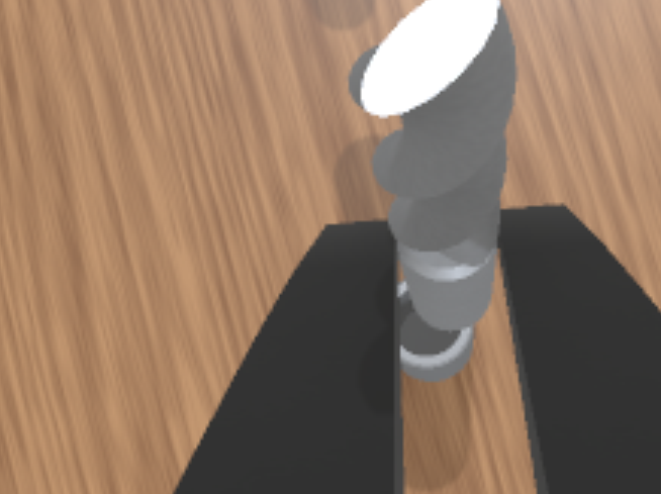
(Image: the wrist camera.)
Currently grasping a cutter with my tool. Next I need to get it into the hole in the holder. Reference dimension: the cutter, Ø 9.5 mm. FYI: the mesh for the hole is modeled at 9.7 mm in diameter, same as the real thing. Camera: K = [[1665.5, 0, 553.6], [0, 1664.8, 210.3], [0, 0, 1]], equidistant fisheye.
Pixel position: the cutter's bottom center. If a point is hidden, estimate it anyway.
x=451, y=291
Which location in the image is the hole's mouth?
x=426, y=320
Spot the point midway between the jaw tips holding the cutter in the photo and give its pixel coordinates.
x=446, y=231
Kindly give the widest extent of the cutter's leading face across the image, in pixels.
65 px
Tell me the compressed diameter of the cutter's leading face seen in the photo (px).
64 px
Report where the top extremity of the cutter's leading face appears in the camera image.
x=451, y=259
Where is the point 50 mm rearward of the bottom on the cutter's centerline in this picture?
x=445, y=222
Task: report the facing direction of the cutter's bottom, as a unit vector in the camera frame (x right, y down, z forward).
[-0.05, 0.17, 0.98]
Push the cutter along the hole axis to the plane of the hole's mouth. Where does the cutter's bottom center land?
x=453, y=316
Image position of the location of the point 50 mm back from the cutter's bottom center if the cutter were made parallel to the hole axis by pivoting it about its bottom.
x=445, y=222
